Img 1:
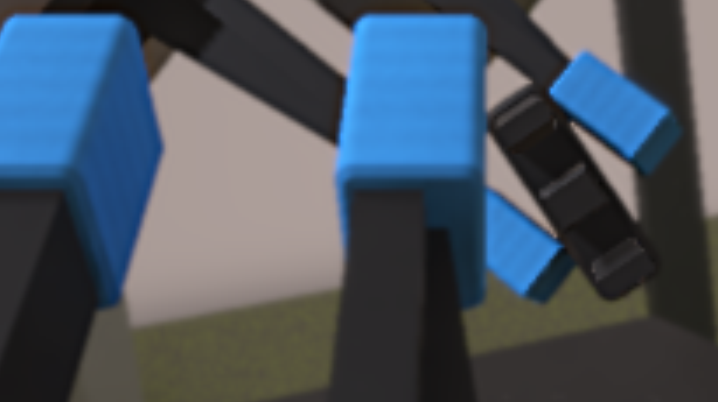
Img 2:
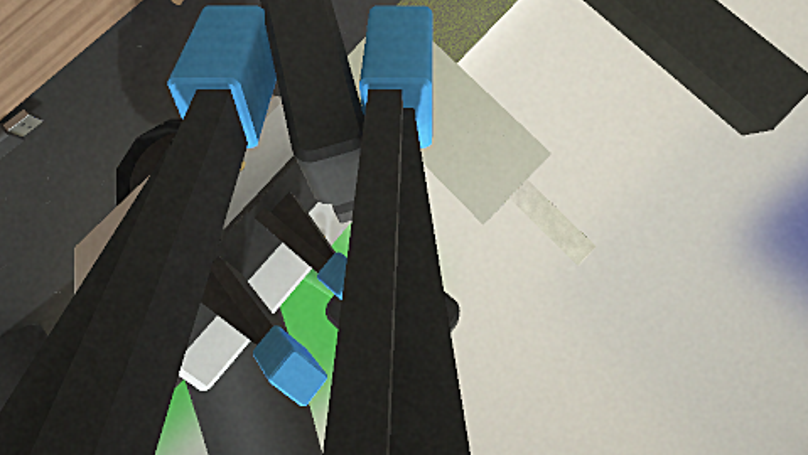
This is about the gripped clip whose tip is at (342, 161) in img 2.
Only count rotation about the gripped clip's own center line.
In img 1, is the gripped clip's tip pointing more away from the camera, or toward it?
toward
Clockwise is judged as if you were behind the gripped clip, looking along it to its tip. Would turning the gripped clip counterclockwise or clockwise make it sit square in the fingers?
clockwise
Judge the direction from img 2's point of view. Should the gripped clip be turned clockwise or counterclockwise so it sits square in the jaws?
clockwise
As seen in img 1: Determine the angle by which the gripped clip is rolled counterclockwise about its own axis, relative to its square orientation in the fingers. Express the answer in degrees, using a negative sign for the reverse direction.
-18
